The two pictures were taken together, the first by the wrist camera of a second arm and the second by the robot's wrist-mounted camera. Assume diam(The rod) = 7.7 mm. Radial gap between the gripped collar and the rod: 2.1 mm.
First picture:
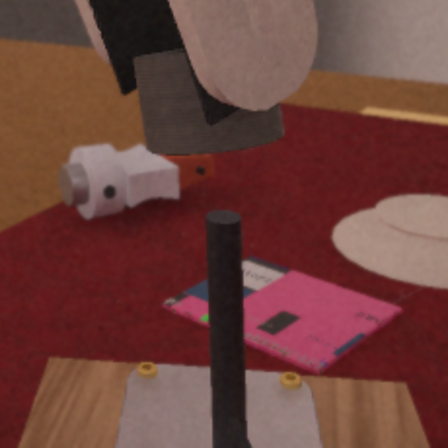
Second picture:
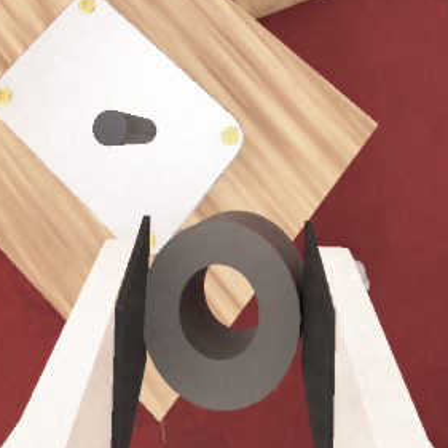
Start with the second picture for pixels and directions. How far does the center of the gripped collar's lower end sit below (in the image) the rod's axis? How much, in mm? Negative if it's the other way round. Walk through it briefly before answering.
Leading end at x=238, y=287, rod at x=109, y=127
Gap along the axis ≈ 28.7 mm
Pushed straight on, it lands at x=236, y=258
Its miss has a component of 130.2 px down in the image
Scale that way ≈ 5.06 px/mm
Offset = 130.2 / 5.06 = 25.7 mm
Answer: 25.7
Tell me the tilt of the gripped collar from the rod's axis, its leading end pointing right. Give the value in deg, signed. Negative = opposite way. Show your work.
Leading end at x=238, y=287
10 mm back along its center line: x=227, y=301
If it were straight, that would be at x=239, y=302
The difference has a component of 12.5 px left
At about 6.53 px/mm, that's 12.5 / 6.53 = 1.9 mm
Its tail end leans asin(1.9 / 10) = 11° that way, so its leading end points right
Answer: 11
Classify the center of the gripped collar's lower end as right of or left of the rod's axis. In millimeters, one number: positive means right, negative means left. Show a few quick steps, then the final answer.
Leading end at x=238, y=287, rod at x=109, y=127
Gap along the axis ≈ 28.7 mm
Pushed straight on, it lands at x=236, y=258
Its miss has a component of 130.1 px right
Scale that way ≈ 4.61 px/mm
Offset = 130.1 / 4.61 = 28.2 mm
Answer: 28.2
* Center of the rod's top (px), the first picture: x=223, y=216
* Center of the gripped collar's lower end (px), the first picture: x=214, y=142
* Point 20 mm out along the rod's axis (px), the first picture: x=221, y=128
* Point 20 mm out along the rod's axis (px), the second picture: x=91, y=126
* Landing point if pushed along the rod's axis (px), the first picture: x=219, y=299
